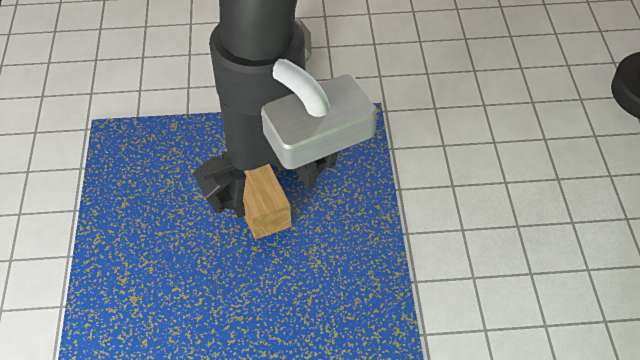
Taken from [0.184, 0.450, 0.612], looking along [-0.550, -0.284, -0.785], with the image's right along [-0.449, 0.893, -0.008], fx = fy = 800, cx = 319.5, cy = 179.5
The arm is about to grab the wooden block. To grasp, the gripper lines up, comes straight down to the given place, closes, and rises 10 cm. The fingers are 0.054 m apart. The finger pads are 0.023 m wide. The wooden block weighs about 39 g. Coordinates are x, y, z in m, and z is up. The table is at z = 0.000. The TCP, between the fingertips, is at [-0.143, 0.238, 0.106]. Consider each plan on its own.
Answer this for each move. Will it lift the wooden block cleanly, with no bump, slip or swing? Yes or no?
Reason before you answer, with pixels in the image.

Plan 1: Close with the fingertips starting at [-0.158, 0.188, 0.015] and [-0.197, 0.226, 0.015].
Open fingertips: [237, 221] and [293, 205]
Their height above the table: 0.015 m
Way in: clear.
The fingers overlap it by 0.019 m from their tips.
Width at the pads: 0.037 m
Once gripped, the pads press on it head-on.
Weight: about 39 g
Center of mass: [261, 201], 0.013 m horizontally from the middle of where it's gripped
The pads can hold that.
Answer: Yes

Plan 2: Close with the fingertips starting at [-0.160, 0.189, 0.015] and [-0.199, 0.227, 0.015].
Open fingertips: [239, 219] and [296, 204]
Their height above the table: 0.015 m
Way in: clear.
The fingers overlap it by 0.019 m from their tips.
Width at the pads: 0.037 m
Once gripped, the pads press on it head-on.
Weight: about 39 g
Center of mass: [261, 201], 0.013 m horizontally from the middle of where it's gripped
The pads can hold that.
Answer: Yes

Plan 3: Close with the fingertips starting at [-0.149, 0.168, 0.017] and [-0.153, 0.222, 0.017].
Open fingertips: [213, 219] and [267, 237]
Their height above the table: 0.017 m
Way in: clear.
The fingers overlap it by 0.017 m from their tips.
They only catch its edge, so the first finger pushes it aside.
Answer: No
